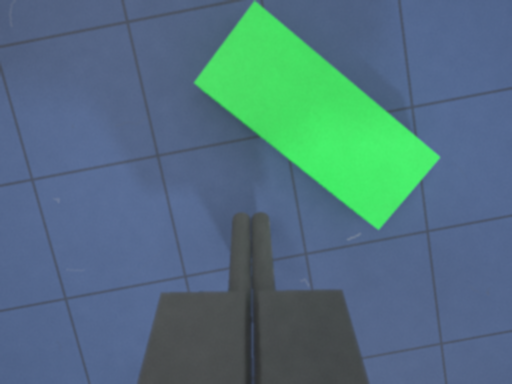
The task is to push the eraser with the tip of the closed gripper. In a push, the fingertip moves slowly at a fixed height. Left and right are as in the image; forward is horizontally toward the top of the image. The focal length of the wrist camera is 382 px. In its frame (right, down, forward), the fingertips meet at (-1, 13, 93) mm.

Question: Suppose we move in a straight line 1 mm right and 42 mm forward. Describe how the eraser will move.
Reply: It slides, and turns clockwise by about 30° (seen from above).
